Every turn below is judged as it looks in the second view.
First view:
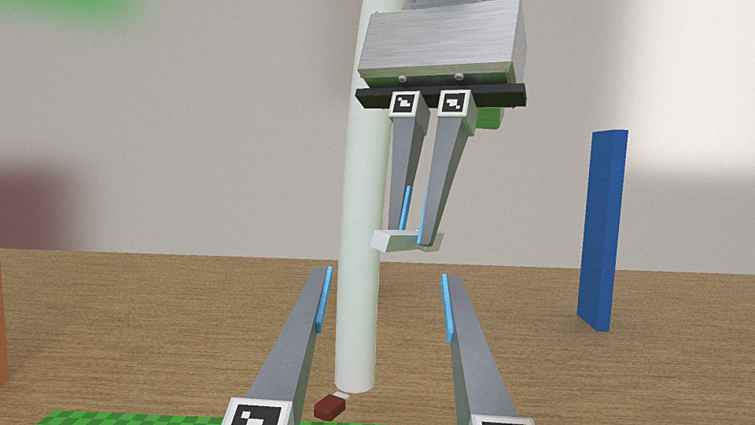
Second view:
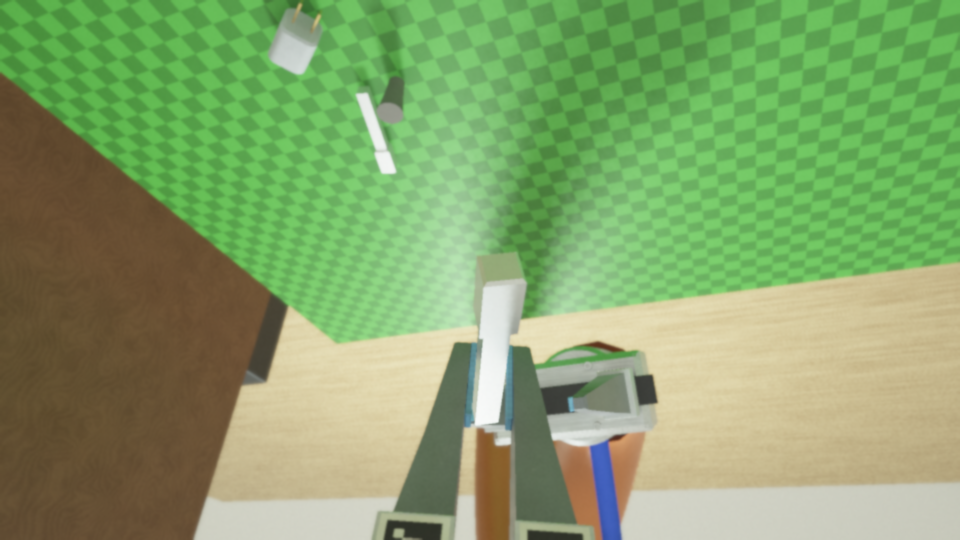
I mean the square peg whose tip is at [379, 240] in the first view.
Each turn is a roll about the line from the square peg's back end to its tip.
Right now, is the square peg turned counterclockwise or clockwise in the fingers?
Counterclockwise
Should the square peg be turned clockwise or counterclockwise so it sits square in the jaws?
Clockwise
